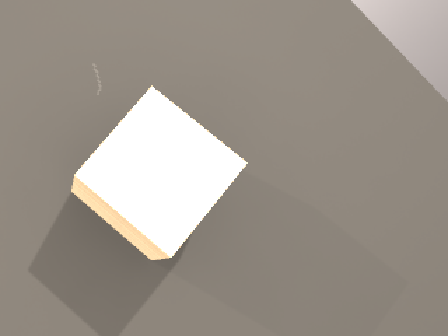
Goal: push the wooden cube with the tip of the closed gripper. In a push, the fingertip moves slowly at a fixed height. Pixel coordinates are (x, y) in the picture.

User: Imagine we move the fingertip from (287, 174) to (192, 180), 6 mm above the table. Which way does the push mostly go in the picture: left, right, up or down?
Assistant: left

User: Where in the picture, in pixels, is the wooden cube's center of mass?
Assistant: (151, 178)

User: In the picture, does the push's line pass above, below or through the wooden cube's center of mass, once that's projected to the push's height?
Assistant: Through it

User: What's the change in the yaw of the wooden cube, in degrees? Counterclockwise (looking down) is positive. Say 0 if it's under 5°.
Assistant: 0
